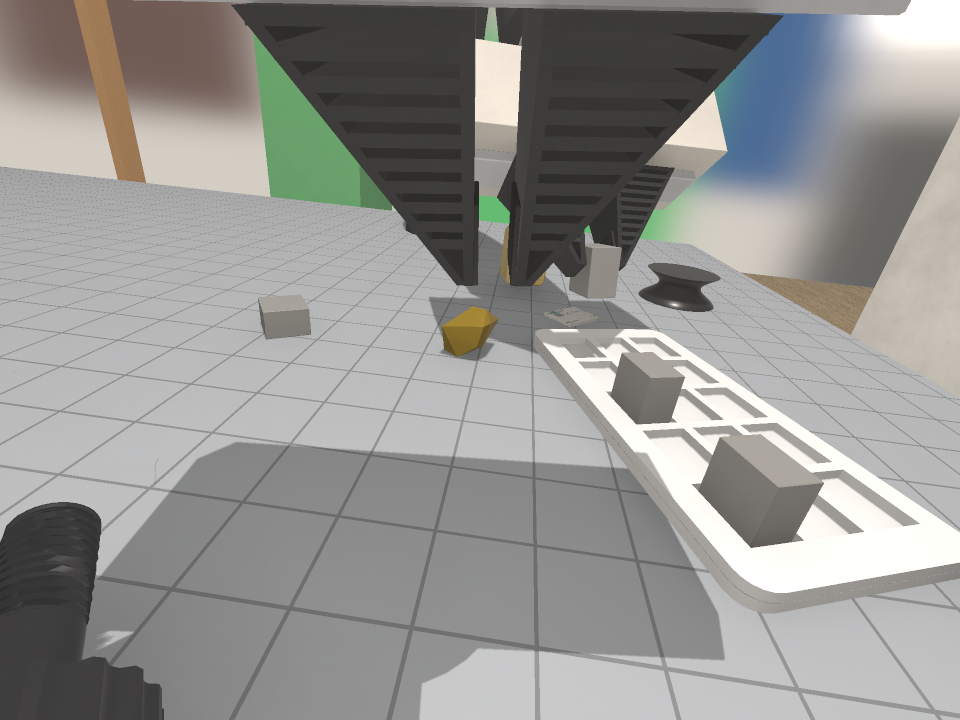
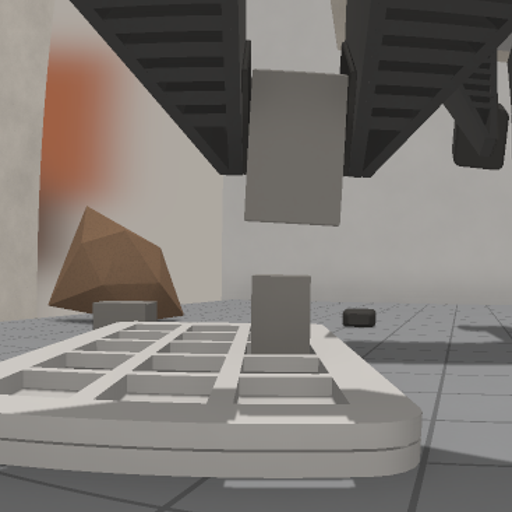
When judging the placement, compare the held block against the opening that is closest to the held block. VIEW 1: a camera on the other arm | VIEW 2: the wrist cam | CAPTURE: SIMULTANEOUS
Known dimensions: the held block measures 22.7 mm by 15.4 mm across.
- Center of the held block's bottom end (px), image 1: (591, 294)
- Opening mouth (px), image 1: (580, 347)
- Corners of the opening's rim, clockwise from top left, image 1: (555, 337), (586, 337), (607, 357), (574, 357)
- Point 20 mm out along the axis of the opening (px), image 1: (587, 313)
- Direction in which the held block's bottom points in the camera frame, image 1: [-0.02, 0.94, 0.33]
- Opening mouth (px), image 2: (288, 389)
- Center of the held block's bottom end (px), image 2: (289, 221)
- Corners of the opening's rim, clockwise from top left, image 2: (239, 376), (332, 377), (350, 404), (232, 403)
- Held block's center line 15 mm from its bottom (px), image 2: (294, 137)
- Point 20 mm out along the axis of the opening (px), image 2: (289, 279)
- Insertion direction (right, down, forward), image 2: [-0.01, 1.00, 0.01]
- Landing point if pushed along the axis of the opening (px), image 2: (288, 390)
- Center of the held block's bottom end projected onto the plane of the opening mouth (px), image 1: (580, 346)
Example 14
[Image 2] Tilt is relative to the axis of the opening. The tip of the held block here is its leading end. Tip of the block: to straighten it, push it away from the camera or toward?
Toward
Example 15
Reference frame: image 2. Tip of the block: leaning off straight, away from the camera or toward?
Away
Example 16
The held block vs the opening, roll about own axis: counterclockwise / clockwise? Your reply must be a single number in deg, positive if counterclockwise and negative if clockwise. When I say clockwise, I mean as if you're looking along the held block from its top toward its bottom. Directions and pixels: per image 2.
-1
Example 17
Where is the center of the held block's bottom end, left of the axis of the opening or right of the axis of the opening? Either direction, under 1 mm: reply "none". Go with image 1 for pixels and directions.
none
